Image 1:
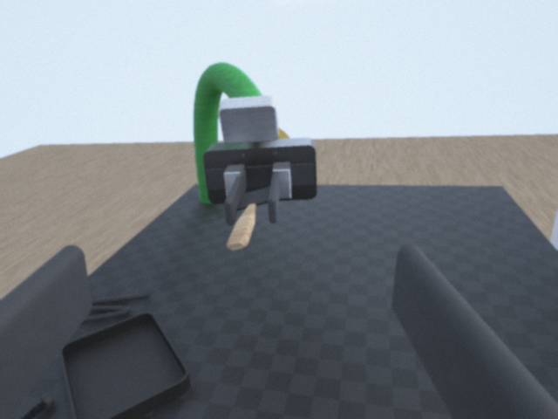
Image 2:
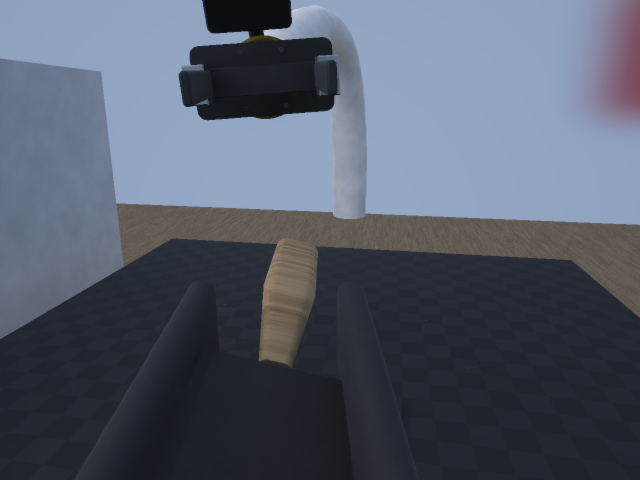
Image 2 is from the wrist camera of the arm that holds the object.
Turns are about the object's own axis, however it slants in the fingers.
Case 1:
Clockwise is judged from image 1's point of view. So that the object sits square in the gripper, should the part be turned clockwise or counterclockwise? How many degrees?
clockwise, 13°
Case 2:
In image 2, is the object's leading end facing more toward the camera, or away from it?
away
